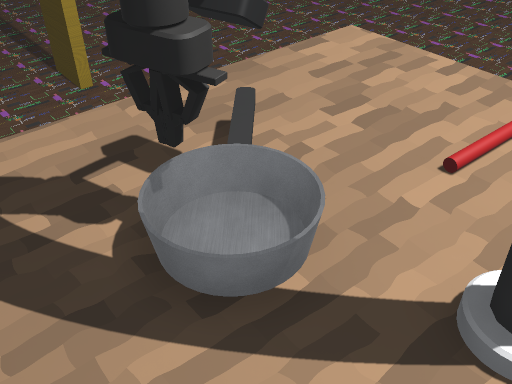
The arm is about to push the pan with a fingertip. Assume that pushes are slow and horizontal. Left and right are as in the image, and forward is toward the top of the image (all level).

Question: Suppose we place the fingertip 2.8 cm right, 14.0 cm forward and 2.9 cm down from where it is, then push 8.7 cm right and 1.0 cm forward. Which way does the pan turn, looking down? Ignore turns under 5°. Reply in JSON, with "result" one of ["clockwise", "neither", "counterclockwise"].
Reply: {"result": "clockwise"}
